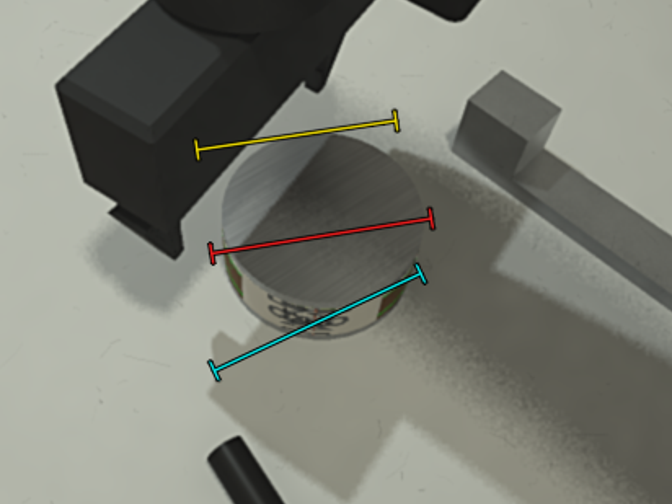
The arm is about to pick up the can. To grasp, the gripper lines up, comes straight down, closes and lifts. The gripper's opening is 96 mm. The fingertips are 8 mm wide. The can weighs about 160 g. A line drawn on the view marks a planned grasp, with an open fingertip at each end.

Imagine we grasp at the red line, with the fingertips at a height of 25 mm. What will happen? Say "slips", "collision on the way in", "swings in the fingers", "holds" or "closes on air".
holds
